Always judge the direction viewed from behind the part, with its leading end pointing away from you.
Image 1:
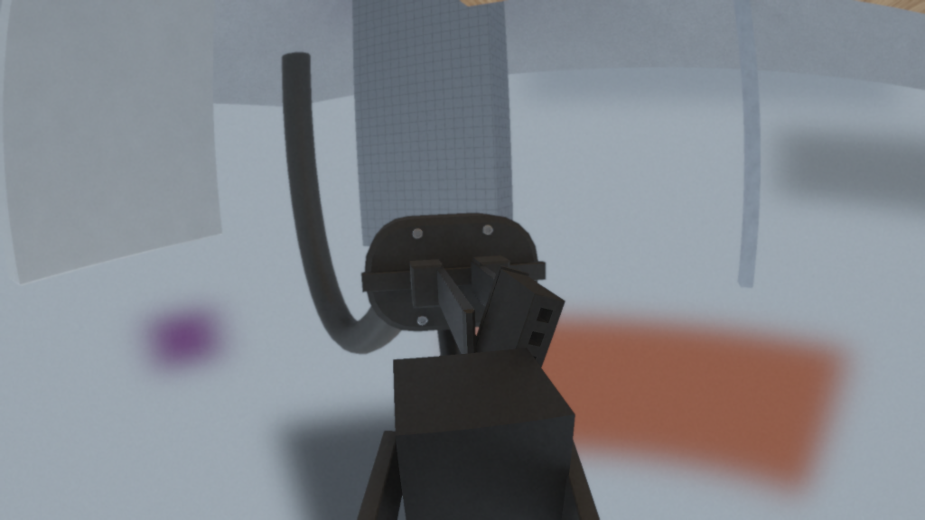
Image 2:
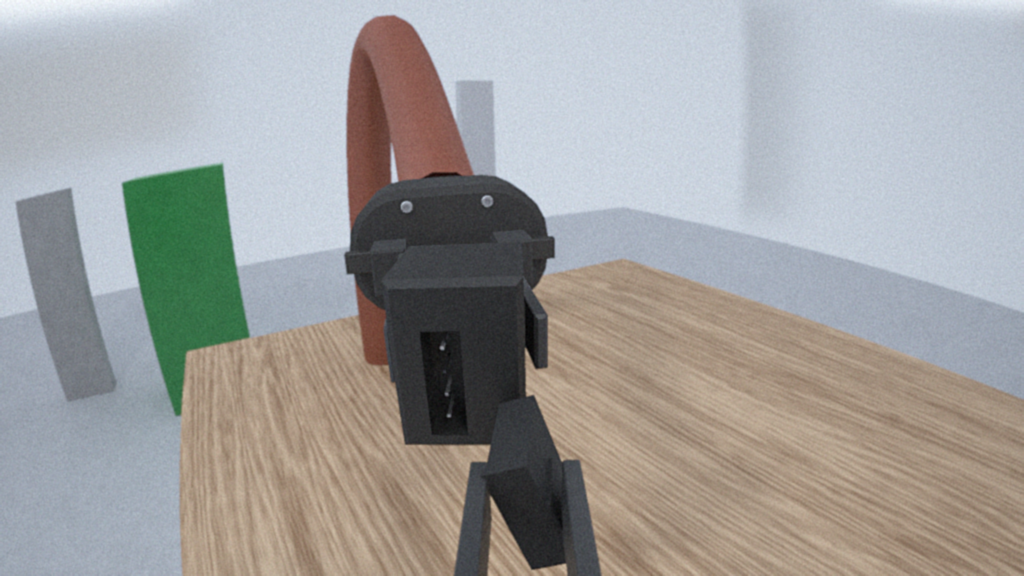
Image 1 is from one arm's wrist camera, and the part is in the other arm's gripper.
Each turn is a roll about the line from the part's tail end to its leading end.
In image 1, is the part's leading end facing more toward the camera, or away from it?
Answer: toward
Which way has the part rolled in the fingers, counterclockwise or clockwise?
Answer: counterclockwise
